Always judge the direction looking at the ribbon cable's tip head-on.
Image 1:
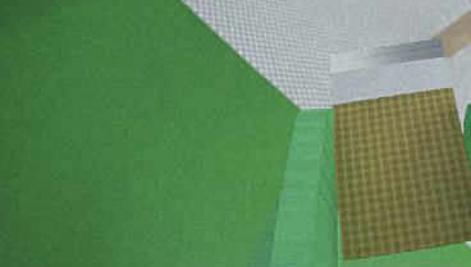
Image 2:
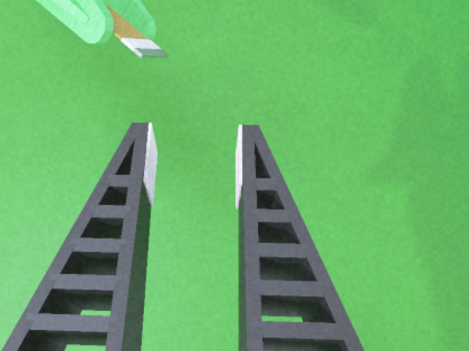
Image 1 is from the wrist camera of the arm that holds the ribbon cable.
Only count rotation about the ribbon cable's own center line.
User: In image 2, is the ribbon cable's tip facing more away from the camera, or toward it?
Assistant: Toward
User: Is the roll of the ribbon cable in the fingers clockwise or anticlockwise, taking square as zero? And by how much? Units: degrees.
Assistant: 3.9° clockwise
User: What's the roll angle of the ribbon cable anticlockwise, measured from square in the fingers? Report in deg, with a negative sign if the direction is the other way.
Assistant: -3.9
